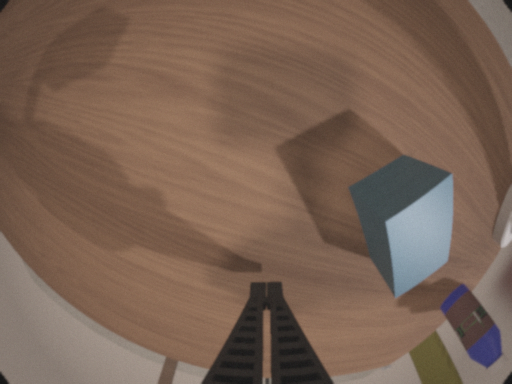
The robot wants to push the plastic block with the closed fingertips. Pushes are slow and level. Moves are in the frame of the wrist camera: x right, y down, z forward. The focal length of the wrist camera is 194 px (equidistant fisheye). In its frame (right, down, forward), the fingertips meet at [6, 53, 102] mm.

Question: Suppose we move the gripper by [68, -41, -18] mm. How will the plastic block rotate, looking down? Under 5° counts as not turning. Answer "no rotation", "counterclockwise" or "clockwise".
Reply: clockwise

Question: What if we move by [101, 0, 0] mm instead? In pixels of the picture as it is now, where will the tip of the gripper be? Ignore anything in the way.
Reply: [406, 266]

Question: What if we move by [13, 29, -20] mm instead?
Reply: [290, 343]
